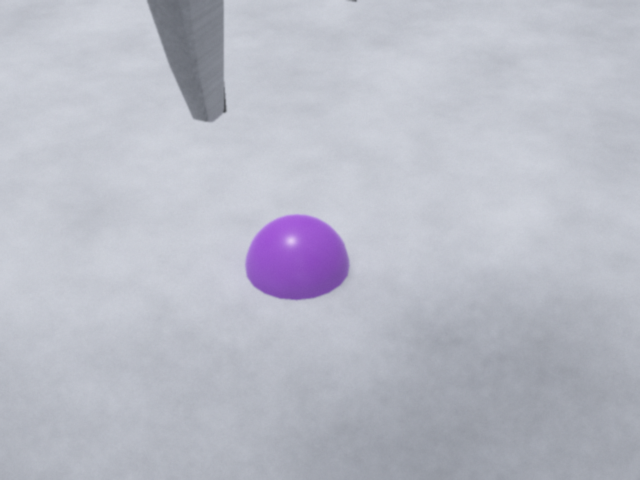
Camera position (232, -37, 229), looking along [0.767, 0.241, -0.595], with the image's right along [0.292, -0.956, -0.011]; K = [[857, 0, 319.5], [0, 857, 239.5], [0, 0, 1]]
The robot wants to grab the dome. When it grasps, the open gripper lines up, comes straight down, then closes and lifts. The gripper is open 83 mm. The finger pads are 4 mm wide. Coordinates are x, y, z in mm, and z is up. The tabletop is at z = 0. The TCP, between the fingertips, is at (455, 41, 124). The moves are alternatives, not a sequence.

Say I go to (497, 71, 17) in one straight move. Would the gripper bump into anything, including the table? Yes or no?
No

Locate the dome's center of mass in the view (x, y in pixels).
(296, 250)

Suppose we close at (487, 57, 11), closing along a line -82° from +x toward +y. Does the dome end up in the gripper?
No
